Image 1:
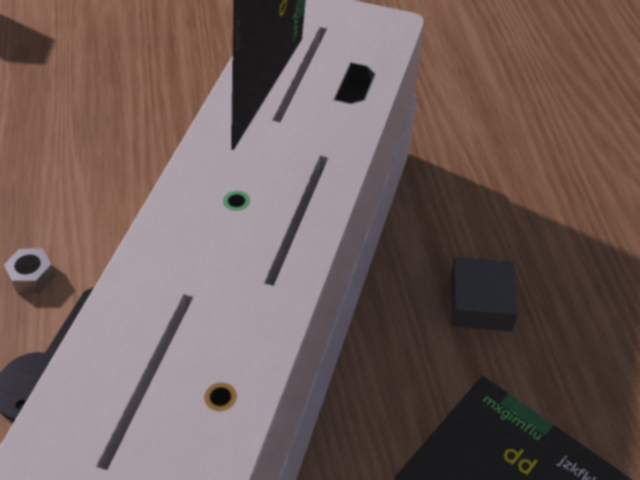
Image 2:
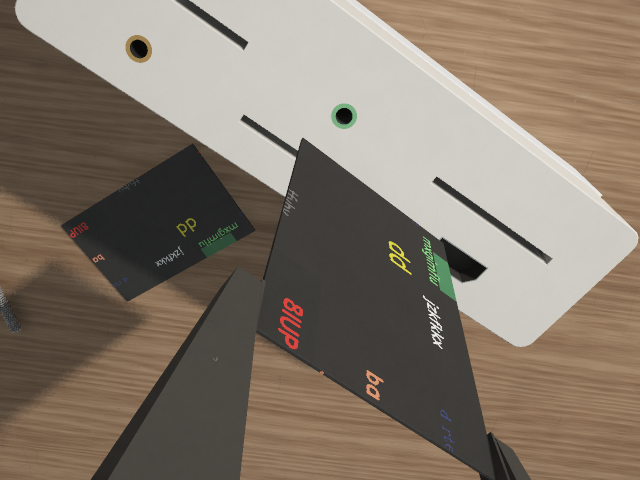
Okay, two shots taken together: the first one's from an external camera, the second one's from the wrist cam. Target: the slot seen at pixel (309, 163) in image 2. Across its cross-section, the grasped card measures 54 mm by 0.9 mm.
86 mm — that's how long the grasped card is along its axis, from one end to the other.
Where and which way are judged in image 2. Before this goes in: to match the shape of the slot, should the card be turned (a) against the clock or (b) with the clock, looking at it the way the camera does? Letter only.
a
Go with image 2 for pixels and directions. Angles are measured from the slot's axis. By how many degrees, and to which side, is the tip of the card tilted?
2° to the right
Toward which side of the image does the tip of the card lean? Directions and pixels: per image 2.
Right
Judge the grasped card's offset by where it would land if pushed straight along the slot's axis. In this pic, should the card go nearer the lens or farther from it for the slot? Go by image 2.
Farther
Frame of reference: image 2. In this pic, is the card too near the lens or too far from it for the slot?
Too near
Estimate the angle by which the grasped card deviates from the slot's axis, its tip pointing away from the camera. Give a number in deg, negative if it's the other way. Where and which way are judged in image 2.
-3
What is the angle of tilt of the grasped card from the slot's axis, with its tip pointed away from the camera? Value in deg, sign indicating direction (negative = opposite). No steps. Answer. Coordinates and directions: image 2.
-3
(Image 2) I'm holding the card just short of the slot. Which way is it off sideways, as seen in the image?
Right.
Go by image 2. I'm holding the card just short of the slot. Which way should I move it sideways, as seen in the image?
Left.
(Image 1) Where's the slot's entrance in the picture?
[298, 216]
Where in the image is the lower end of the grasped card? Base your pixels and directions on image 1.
[268, 91]
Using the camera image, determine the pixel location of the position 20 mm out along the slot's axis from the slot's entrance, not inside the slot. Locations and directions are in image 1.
[299, 171]
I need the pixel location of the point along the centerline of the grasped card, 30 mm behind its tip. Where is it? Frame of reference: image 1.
[273, 7]
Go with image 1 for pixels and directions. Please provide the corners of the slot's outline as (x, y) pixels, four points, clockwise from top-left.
[320, 155], [328, 157], [273, 285], [264, 283]
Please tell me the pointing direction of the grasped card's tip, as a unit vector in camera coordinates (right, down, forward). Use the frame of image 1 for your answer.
[-0.09, 0.62, 0.78]
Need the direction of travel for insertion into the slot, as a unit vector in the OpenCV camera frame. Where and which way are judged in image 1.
[-0.03, 0.64, 0.77]
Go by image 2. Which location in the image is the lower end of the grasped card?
[374, 193]
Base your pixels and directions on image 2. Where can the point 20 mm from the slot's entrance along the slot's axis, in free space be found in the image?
[306, 184]
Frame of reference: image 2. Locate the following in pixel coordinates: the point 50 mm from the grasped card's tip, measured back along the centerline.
[377, 289]
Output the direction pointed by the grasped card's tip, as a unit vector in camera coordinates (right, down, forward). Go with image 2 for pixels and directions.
[0.07, -0.50, 0.87]
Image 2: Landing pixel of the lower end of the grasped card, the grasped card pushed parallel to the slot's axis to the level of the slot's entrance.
[369, 156]
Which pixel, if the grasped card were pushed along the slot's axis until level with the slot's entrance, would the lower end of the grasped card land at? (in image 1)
[270, 171]
